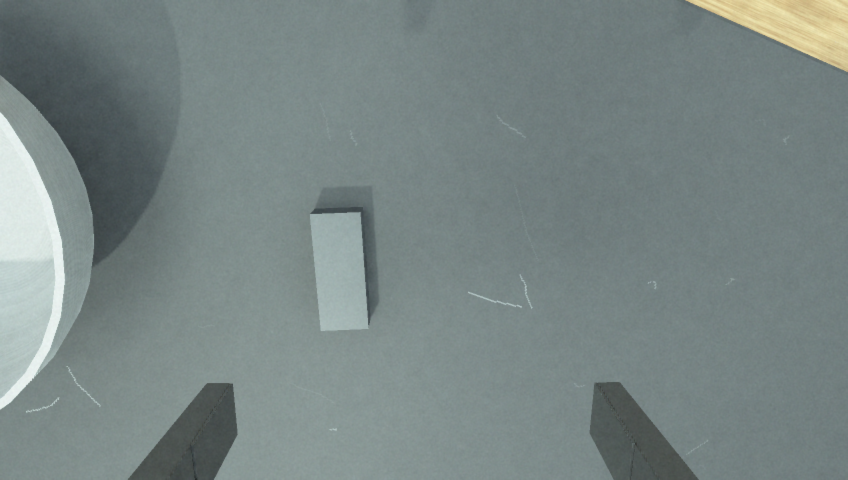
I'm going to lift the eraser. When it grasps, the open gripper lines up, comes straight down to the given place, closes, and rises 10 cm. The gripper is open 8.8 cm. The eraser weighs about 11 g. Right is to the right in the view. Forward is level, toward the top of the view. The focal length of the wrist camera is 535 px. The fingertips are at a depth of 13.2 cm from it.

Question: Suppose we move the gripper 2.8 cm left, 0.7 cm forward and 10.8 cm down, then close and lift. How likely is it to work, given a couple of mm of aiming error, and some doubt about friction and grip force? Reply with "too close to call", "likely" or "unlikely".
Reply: too close to call
